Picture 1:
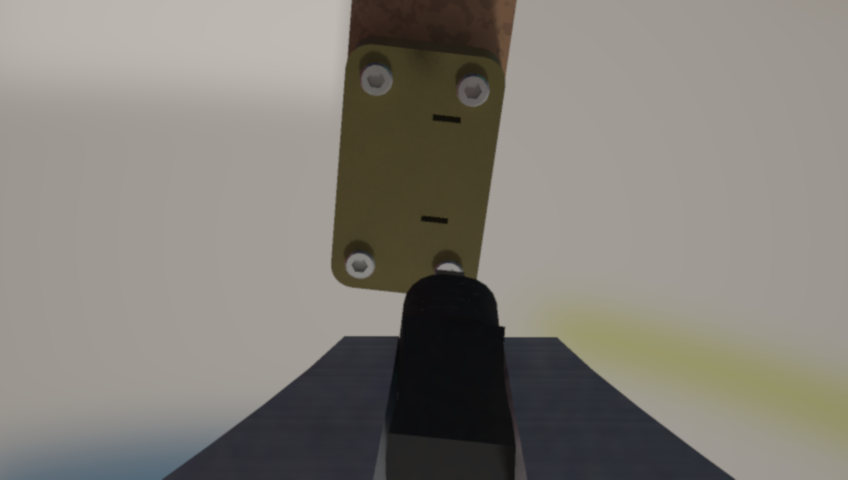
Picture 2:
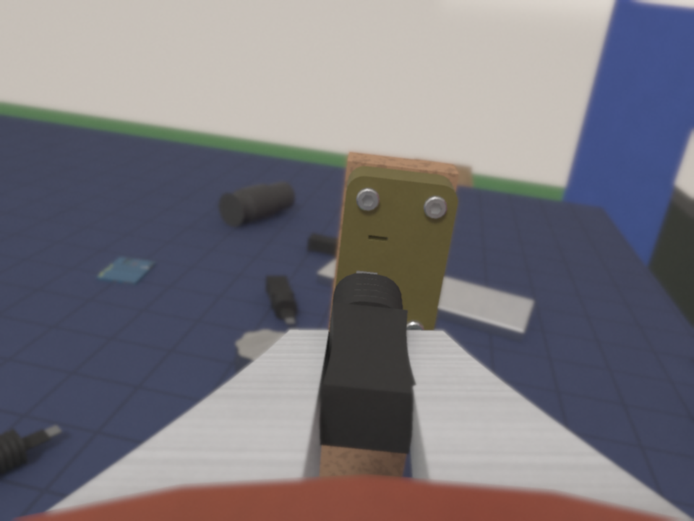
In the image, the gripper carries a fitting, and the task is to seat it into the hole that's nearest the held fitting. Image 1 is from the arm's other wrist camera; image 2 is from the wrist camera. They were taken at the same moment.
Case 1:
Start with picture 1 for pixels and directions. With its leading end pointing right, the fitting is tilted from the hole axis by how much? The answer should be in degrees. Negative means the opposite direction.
0
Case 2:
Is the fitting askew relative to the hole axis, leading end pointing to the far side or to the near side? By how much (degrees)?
0°
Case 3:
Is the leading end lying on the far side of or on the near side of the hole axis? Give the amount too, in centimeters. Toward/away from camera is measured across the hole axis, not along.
0.0 cm
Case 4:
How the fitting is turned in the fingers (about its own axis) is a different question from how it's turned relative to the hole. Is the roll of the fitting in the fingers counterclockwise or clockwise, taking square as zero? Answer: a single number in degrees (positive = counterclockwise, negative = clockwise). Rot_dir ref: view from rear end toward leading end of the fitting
-6
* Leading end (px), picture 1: [449, 272]
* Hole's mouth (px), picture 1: [434, 219]
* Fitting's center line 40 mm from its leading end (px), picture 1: [448, 422]
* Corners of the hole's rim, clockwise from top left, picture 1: [421, 215], [448, 218], [447, 223], [420, 220]
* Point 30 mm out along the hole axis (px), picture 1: [432, 290]
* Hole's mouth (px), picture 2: [378, 238]
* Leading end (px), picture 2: [366, 273]
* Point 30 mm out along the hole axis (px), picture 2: [379, 290]
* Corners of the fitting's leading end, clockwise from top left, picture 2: [356, 270], [377, 272], [377, 275], [356, 273]
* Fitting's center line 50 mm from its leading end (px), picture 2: [366, 419]
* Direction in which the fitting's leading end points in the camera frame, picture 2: [0.03, -0.38, 0.92]
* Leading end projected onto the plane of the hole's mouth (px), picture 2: [367, 236]
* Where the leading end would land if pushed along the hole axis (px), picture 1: [448, 221]
